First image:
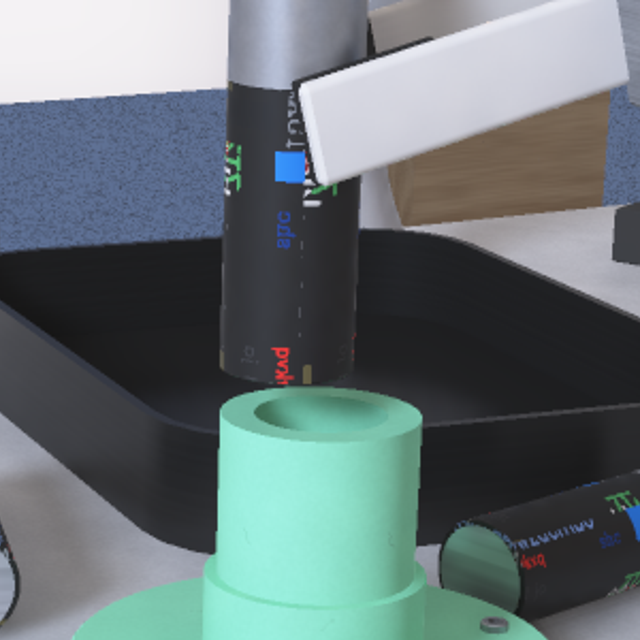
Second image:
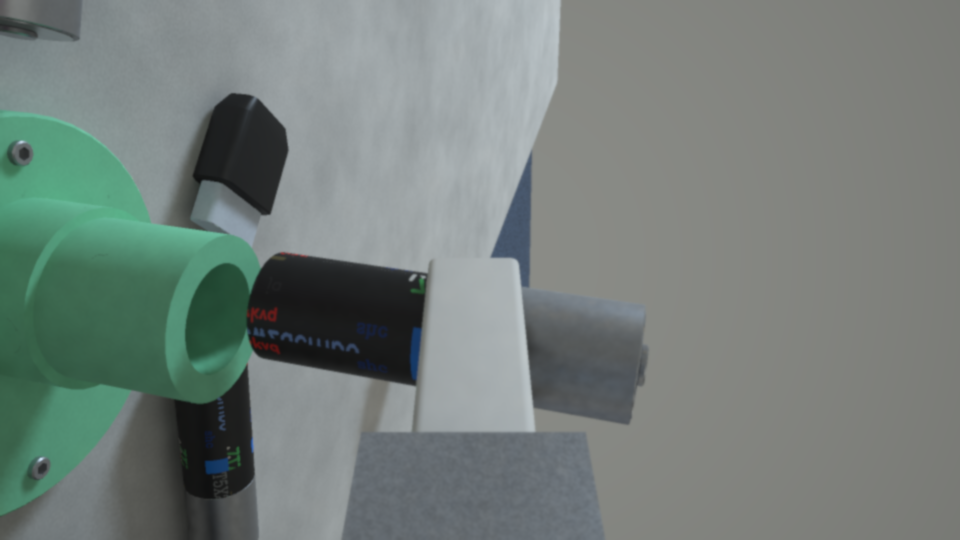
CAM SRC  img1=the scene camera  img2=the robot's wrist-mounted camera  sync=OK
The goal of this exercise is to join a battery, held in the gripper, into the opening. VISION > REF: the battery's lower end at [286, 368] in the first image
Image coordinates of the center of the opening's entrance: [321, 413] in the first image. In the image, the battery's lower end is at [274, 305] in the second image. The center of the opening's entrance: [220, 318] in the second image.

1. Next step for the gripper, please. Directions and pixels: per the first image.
Shift the battery 6 mm right and 3 mm to the far side. Then guide it straight in.
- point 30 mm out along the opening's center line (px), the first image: [328, 228]
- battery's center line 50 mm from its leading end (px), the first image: [297, 49]
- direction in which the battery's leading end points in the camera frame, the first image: [-0.02, 0.95, 0.32]
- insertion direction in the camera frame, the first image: [-0.02, 0.95, 0.32]
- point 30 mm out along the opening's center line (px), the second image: [367, 343]
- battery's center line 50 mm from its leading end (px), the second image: [526, 346]
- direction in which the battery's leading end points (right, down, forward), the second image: [-0.97, -0.13, 0.21]
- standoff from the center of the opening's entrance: 8 mm
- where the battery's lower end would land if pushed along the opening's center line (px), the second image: [237, 299]
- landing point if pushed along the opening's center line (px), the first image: [284, 417]
